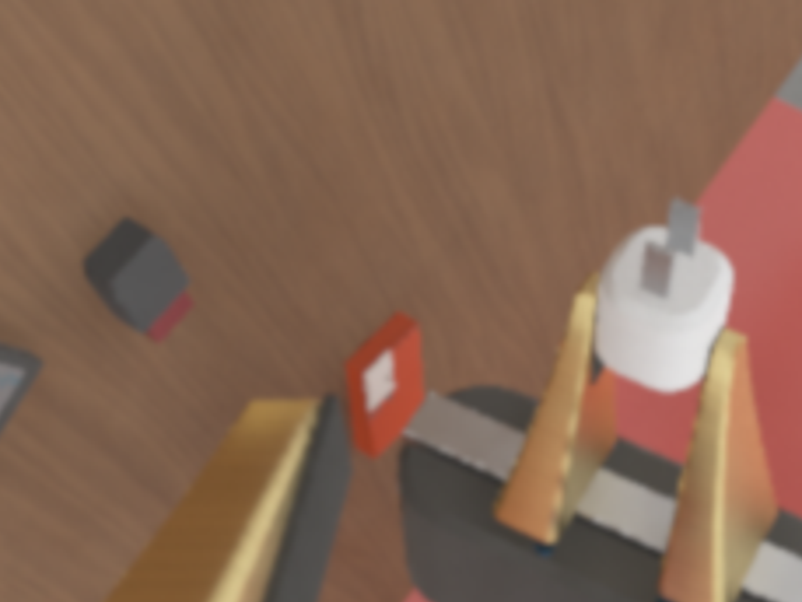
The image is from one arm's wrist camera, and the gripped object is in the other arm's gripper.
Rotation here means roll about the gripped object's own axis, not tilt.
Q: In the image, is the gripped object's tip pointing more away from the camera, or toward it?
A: Toward
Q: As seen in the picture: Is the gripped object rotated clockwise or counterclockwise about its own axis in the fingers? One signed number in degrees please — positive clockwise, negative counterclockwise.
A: 0
